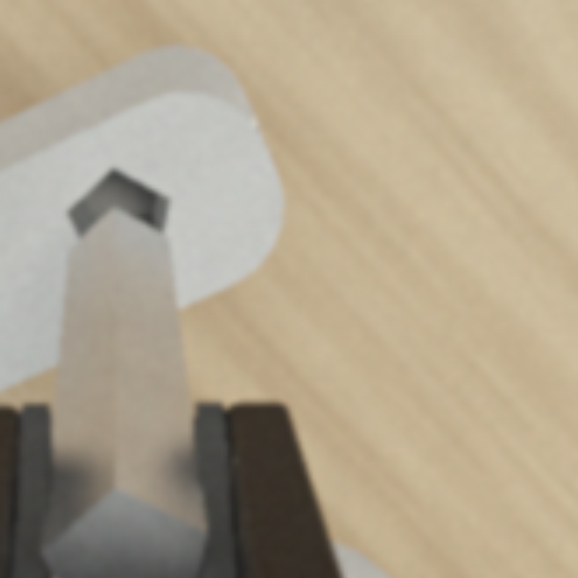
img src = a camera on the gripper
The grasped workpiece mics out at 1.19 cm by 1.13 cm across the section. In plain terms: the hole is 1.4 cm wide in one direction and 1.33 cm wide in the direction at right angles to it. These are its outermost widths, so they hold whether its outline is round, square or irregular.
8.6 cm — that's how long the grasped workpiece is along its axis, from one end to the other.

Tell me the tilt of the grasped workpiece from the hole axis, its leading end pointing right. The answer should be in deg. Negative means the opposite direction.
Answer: 0
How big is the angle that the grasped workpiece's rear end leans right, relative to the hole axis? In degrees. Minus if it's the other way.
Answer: 0
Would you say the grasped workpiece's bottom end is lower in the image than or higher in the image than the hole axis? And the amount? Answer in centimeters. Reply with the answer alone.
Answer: higher, 0.2 cm
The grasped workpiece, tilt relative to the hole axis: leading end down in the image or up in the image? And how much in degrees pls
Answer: 0 degrees
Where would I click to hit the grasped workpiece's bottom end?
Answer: (120, 260)
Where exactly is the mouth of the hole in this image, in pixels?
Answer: (120, 222)
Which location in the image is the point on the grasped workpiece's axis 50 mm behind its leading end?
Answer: (123, 402)
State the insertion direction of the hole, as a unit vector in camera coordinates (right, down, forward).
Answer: [-0.02, -0.42, 0.91]
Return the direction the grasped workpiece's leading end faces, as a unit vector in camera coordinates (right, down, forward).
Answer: [-0.02, -0.42, 0.91]
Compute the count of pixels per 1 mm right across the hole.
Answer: 7.6
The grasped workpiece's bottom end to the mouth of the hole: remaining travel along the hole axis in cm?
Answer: Unclear when looking along the axis: probably 2.4 to 4.8 cm. A side view would settle it.
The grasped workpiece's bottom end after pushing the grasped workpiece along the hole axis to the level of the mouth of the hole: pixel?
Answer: (119, 206)
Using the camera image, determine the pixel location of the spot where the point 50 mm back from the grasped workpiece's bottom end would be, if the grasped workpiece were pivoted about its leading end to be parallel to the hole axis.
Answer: (123, 403)
